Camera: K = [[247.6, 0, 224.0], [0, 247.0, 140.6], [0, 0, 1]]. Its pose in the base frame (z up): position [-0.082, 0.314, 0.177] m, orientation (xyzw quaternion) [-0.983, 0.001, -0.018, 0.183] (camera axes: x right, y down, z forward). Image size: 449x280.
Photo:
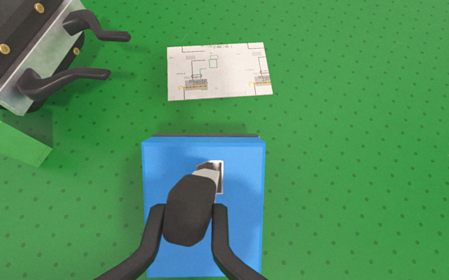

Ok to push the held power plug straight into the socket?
Not yet. Tilt the held power plug's rear end 9° to the right and 2° nearer to the camera, pivoting on its tip. Twist it 8° anticlockwise, as seen from its rear end. Shift the held power plug 1.8 mm to the right and 0.7 mm nearer to the camera. Then push it straight in.
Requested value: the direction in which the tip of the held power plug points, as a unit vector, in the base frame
[0.17, 0.51, -0.84]
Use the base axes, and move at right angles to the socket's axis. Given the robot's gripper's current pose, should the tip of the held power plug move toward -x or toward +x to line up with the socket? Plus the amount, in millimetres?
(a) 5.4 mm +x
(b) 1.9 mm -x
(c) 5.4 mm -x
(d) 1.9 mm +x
d
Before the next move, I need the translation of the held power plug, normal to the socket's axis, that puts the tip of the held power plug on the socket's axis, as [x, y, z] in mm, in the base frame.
[1.9, 0.5, 0.3]
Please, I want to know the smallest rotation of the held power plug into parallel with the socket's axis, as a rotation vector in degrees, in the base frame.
[-1, 8, 5]
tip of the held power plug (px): [205, 184]
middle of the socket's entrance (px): [209, 177]
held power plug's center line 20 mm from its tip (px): [194, 201]
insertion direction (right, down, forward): [-0.03, -0.16, 0.99]
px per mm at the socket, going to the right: 1.9
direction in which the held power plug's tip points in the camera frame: [0.13, -0.18, 0.98]
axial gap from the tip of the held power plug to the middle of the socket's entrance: 9.1 mm
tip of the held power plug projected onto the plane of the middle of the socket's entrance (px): [205, 178]
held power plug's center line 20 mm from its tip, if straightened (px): [202, 200]
